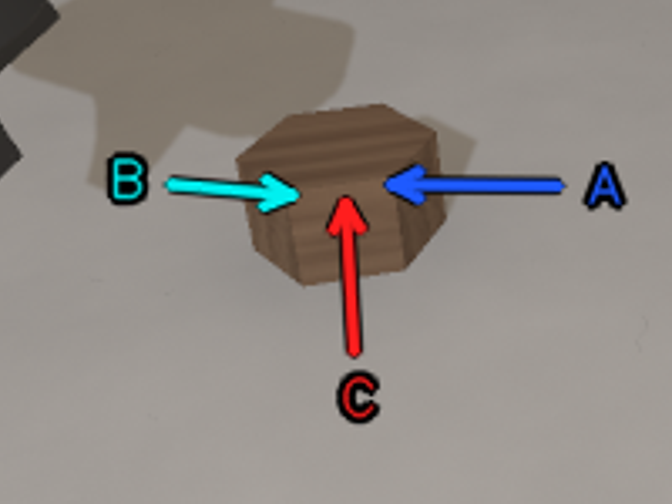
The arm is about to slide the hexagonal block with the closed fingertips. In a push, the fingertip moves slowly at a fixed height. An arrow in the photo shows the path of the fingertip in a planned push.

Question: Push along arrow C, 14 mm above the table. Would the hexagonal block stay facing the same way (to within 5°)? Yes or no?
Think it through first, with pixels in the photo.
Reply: The push goes from [354, 351] to [345, 202].
In the photo, it goes mostly up.
The center of mass is at [344, 190].
The push's line passes through the center of mass.
Pushing up, through the center of mass, slides it with almost no turn.
Answer: Yes
